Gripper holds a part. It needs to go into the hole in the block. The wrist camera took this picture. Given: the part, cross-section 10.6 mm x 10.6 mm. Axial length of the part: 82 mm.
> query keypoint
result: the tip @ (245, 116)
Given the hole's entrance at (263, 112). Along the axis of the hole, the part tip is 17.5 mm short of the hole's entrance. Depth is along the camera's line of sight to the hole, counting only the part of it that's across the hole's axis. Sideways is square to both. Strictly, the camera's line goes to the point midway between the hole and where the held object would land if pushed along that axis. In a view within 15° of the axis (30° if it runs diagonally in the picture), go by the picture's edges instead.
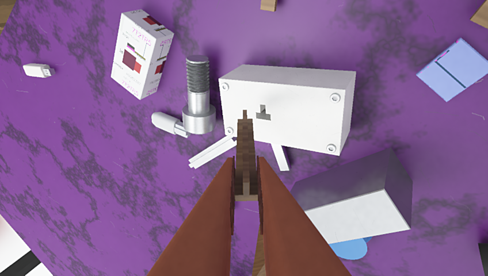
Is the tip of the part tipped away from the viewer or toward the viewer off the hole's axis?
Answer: away

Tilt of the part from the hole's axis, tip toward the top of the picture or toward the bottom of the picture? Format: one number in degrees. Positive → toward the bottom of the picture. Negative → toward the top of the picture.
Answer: -18

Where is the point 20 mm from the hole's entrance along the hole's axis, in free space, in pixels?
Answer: (251, 123)

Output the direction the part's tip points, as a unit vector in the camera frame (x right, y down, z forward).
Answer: [0.00, -0.47, 0.88]

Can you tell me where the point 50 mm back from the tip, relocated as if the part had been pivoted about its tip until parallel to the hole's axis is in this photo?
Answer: (204, 152)

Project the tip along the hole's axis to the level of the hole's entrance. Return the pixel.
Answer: (255, 106)
